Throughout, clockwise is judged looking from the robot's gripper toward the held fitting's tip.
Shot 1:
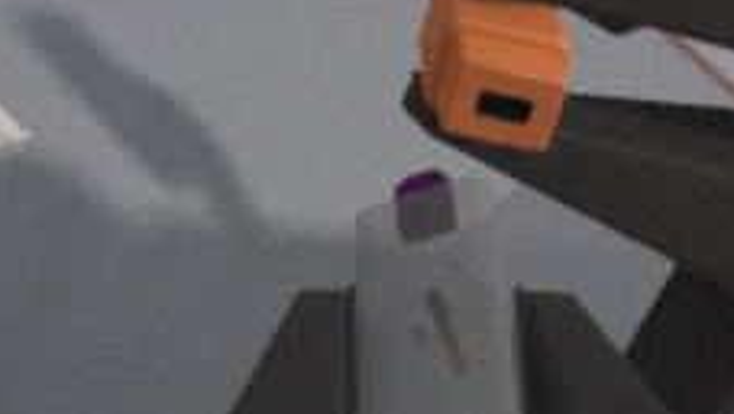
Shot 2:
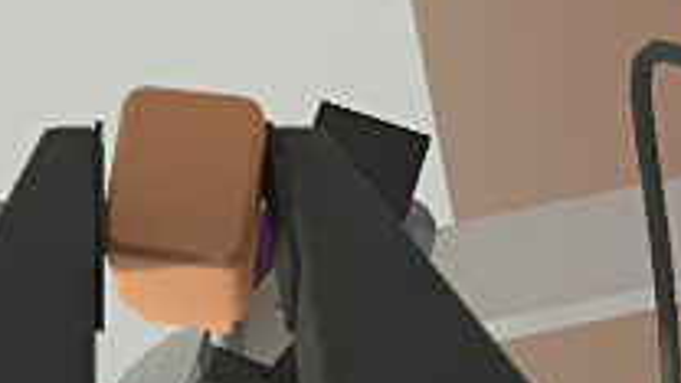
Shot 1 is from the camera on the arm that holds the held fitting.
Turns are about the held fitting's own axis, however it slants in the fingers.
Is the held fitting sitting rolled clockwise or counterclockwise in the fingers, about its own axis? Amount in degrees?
Counterclockwise, 20.2°
